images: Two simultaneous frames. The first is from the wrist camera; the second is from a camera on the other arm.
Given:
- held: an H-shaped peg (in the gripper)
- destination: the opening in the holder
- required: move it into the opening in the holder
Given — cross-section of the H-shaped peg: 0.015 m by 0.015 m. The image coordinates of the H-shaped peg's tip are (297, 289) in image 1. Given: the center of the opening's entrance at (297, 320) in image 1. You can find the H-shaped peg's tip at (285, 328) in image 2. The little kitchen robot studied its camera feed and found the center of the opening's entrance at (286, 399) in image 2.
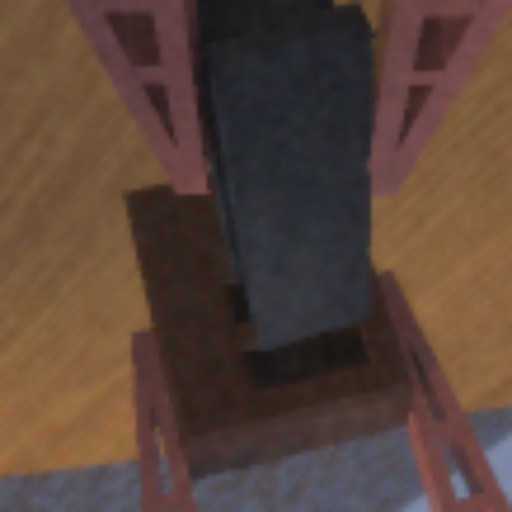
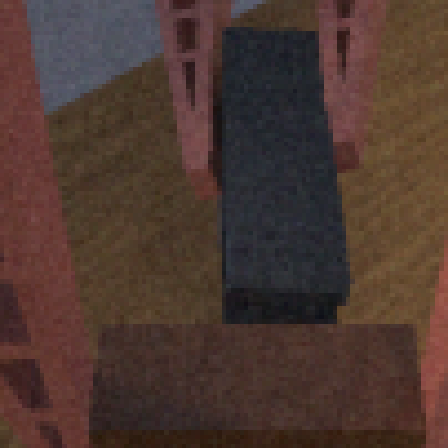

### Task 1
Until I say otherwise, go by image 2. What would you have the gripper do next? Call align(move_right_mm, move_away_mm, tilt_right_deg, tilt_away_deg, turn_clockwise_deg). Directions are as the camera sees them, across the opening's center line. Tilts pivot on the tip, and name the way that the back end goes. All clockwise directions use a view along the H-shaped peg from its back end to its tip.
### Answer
align(0.0, 0.5, 2, -1, 4)

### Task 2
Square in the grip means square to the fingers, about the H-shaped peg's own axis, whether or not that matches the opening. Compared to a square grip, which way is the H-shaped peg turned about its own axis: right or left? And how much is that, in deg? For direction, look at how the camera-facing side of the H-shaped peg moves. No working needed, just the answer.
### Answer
19° right

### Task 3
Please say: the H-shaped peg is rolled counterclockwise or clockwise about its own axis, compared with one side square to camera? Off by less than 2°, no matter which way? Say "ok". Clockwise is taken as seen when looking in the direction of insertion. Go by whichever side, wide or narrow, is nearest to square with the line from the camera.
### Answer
Counterclockwise
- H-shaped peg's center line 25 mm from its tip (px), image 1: (288, 194)
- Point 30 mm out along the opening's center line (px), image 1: (295, 218)
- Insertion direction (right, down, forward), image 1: [0.02, 0.47, 0.88]
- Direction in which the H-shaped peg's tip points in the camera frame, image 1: [0.05, 0.48, 0.87]
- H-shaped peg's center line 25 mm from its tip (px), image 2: (276, 201)
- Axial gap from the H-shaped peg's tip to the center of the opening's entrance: 11.2 mm
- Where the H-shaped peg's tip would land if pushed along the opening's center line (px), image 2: (286, 396)
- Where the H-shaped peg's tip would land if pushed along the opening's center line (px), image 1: (297, 323)

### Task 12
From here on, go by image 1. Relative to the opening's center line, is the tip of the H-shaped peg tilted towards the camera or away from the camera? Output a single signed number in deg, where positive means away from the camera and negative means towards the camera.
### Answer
-1

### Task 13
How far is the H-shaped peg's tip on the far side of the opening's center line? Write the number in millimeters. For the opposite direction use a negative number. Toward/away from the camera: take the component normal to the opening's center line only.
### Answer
-0.5
